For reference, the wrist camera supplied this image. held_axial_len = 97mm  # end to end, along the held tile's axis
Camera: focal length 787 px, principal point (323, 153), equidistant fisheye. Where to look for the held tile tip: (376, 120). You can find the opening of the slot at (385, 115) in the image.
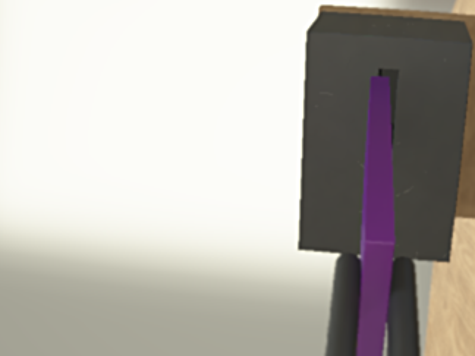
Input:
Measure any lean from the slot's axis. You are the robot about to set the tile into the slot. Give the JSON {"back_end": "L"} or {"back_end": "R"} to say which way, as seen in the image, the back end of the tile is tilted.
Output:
{"back_end": "R"}
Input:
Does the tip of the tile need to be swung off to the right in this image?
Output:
Yes.
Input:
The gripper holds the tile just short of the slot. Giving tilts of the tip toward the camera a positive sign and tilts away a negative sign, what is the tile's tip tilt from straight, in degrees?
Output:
+4°
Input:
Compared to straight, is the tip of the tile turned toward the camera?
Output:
Yes
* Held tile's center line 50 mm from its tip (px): (375, 195)
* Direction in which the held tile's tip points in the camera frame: [0.07, -0.40, 0.92]
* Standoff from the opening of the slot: 0.005 m
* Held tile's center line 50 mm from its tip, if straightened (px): (367, 180)
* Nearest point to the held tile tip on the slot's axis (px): (384, 119)
